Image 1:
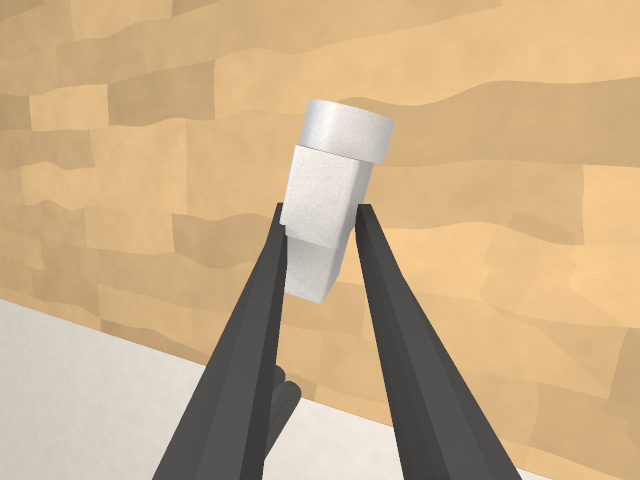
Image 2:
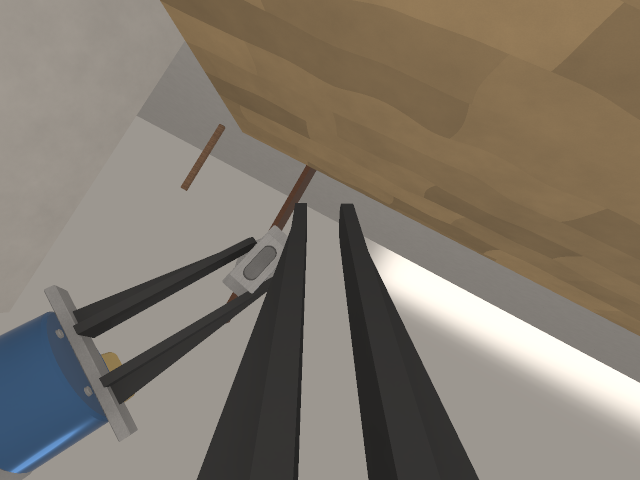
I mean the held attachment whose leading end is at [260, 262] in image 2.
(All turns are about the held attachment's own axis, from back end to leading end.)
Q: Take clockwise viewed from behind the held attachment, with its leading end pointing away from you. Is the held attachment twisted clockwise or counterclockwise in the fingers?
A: Clockwise

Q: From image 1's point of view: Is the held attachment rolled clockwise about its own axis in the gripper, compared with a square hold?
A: Yes

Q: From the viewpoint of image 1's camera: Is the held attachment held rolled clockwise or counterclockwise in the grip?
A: Clockwise

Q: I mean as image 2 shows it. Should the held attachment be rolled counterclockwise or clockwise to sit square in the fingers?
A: Clockwise
